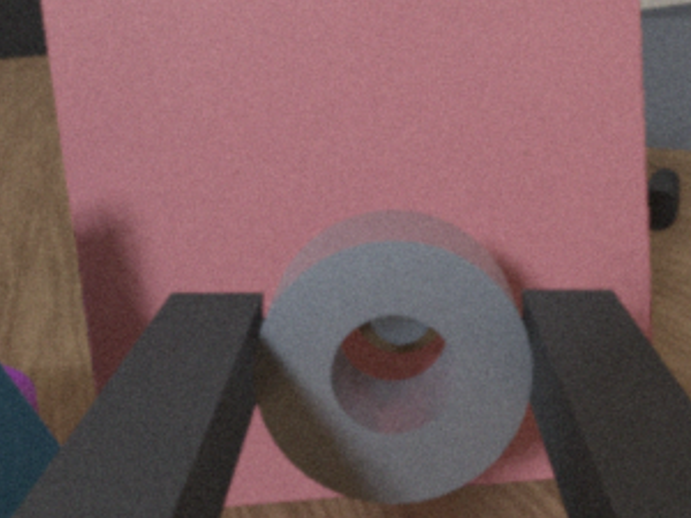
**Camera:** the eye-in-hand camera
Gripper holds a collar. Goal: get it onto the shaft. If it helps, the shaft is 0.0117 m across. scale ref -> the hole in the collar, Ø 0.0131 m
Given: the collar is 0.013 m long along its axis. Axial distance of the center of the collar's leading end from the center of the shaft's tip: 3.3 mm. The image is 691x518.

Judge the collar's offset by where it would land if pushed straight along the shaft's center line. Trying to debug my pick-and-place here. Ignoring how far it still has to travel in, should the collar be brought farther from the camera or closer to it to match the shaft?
Closer
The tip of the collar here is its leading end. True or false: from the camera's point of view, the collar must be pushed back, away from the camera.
False
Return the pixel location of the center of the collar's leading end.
(393, 328)
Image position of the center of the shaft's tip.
(400, 313)
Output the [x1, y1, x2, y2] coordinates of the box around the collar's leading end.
[270, 210, 514, 442]
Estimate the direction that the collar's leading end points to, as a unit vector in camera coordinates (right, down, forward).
[-0.03, -0.16, 0.99]
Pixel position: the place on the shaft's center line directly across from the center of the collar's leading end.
(400, 323)
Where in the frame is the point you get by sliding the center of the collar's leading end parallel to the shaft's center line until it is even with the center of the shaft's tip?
(393, 318)
